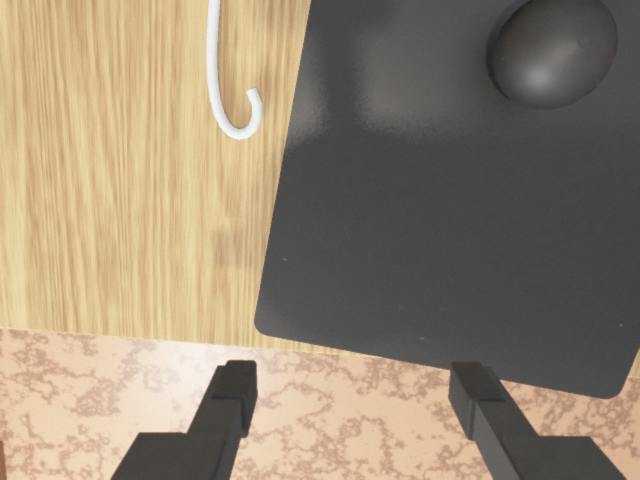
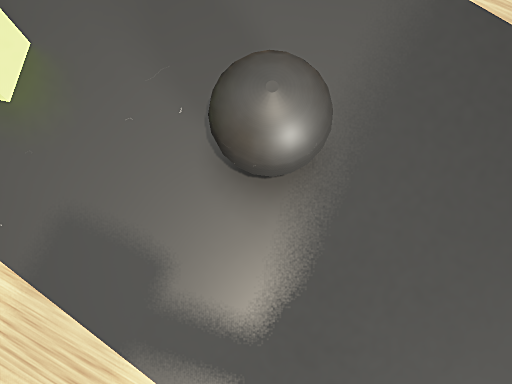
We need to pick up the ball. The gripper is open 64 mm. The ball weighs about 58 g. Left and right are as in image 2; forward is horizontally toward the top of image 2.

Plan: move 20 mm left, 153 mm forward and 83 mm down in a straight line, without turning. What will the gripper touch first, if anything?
Nothing
